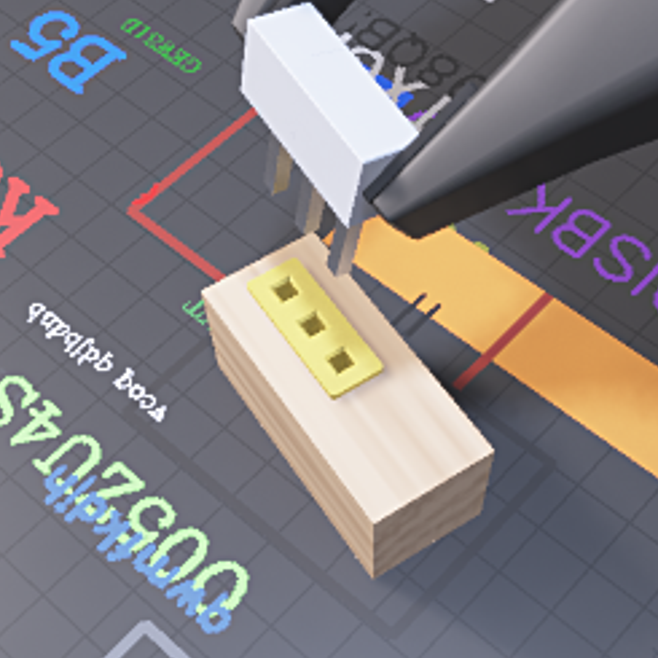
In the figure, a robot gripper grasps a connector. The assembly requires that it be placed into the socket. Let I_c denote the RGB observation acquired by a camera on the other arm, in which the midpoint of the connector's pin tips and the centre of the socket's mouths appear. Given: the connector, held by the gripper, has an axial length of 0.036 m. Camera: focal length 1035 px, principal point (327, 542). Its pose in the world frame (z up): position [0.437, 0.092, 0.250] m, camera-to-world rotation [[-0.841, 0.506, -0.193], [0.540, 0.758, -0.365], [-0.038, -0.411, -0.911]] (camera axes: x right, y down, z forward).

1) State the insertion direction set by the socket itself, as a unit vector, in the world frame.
[0.00, 0.00, -1.00]
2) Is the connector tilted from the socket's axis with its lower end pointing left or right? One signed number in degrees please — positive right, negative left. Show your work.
Lower end at (306, 226)
30 mm back along its center line: (329, 106)
If it were straight, that would be at (296, 109)
The difference has a component of 33.0 px right
At about 5.65 px/mm, that's 33.0 / 5.65 = 5.8 mm
Its upper end leans asin(5.8 / 30) = 11° that way, so its lower end points left
Final answer: -11
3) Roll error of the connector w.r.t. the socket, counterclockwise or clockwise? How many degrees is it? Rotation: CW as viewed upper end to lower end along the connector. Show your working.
Across its lower end, its midline runs from (299, 229) to (313, 223)
Matched to the socket, that would run from (299, 229) to (313, 223)
So it's rolled about 0°
Final answer: 0 deg
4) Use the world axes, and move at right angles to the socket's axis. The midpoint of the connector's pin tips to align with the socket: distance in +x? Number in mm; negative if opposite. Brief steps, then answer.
Move right ≈ -0.3 mm, along [-0.88, 0.48, 0.00]
Move away from the camera ≈ -0.2 mm, along [-0.48, -0.88, 0.00]
x: -0.3 × -0.88 + -0.2 × -0.48 = 0.4 mm
Final answer: 0.4
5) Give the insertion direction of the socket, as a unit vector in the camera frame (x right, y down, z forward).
[0.04, 0.41, 0.91]
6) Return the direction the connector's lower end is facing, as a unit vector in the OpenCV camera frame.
[-0.16, 0.44, 0.89]
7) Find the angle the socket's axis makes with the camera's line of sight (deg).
36 deg
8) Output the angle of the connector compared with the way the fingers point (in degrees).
45 deg
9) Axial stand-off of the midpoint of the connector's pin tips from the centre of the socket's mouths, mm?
32.7 mm
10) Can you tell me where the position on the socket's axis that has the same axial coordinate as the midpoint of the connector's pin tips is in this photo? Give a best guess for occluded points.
(305, 227)
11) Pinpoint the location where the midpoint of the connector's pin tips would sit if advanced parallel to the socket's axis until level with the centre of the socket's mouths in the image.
(314, 323)
